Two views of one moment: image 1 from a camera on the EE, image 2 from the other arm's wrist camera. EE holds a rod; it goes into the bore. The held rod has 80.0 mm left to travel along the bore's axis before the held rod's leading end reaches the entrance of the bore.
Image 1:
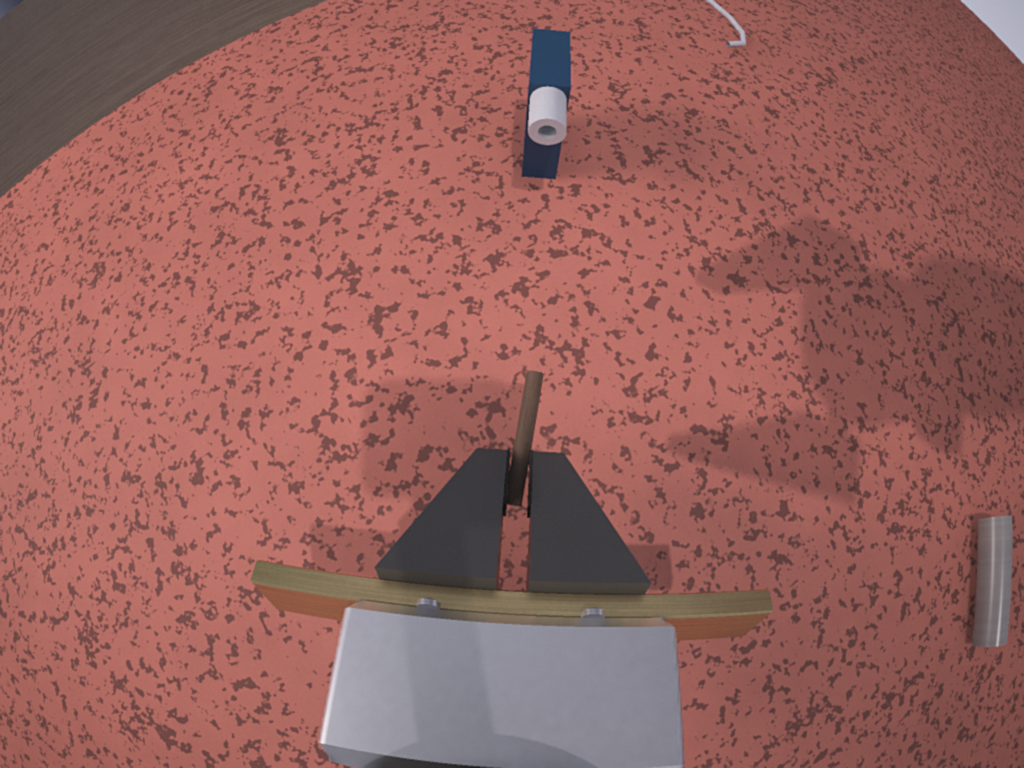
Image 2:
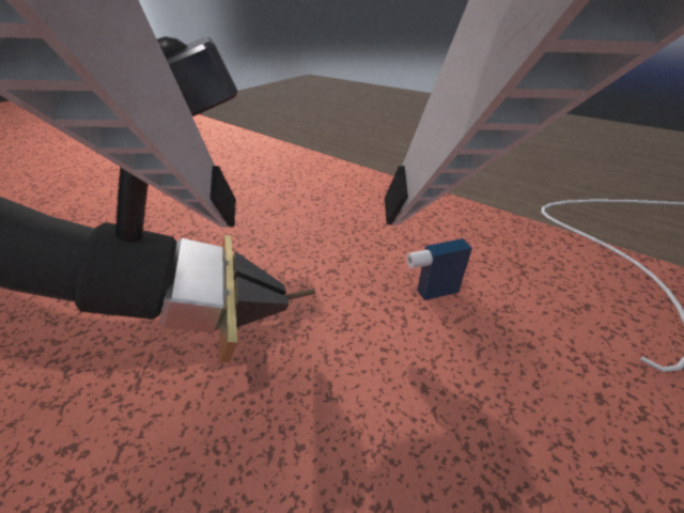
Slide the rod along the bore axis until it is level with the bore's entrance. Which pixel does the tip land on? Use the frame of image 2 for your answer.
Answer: (408, 271)
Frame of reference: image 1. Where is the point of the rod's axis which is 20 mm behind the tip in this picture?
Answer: (523, 444)
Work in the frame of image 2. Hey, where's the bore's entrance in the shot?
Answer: (410, 261)
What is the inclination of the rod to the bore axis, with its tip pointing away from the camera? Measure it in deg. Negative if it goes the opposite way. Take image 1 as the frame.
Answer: -7
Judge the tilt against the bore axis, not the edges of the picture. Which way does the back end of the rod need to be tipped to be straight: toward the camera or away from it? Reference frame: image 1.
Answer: The back end needs to be tipped toward the camera.
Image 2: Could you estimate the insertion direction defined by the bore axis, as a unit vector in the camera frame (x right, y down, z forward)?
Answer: [0.96, -0.18, 0.21]
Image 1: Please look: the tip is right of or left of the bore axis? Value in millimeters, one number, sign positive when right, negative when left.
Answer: -1
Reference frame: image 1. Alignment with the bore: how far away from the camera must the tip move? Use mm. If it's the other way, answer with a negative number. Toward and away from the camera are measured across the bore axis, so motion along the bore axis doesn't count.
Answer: -11
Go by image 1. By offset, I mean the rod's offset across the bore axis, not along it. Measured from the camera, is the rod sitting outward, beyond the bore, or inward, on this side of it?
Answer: Outward
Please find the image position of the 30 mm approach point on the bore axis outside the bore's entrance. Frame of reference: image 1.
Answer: (544, 202)
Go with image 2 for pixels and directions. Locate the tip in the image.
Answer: (315, 290)
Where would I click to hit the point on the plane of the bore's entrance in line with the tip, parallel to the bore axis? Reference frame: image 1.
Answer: (544, 153)
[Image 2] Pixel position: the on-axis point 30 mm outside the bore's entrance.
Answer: (375, 268)
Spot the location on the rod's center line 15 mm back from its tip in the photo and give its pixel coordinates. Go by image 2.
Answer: (296, 295)
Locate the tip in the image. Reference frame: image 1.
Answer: (535, 372)
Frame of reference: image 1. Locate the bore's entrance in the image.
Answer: (547, 132)
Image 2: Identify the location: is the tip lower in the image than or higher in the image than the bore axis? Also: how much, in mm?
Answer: 8 mm lower
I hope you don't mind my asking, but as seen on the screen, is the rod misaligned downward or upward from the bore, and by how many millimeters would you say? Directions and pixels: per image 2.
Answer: Downward, 8 mm
